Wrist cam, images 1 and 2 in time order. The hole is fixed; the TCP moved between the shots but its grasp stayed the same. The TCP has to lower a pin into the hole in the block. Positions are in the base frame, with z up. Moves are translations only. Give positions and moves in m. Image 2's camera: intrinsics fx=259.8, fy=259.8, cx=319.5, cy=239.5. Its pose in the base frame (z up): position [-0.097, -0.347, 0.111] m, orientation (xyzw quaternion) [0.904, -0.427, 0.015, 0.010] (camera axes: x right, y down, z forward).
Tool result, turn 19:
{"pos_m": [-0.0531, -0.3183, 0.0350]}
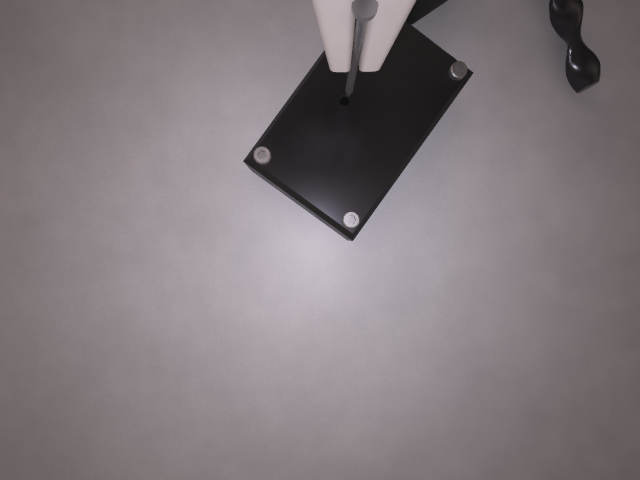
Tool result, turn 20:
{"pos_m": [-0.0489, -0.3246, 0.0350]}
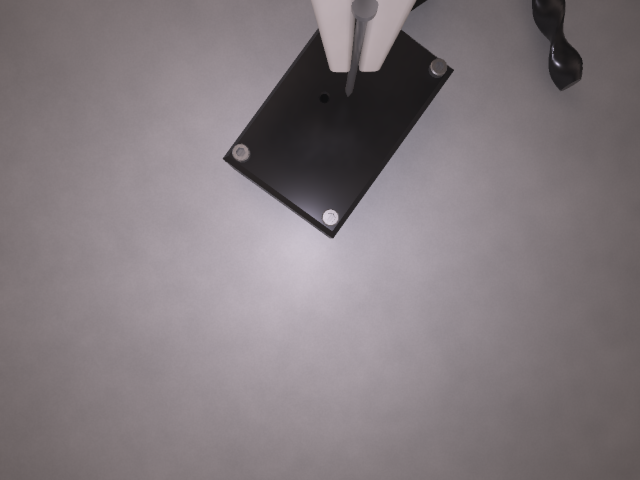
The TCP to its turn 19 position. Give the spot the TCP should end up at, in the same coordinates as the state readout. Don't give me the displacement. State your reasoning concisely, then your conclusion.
Now at [-0.0489, -0.3246, 0.0350]
Move by [-0.0042, 0.0063, 0.0000]
x: -0.0489 - 0.0042 = -0.0531
y: -0.3246 + 0.0063 = -0.3183
z: 0.0350 + 0.0000 = 0.0350
Final answer: [-0.0531, -0.3183, 0.0350]
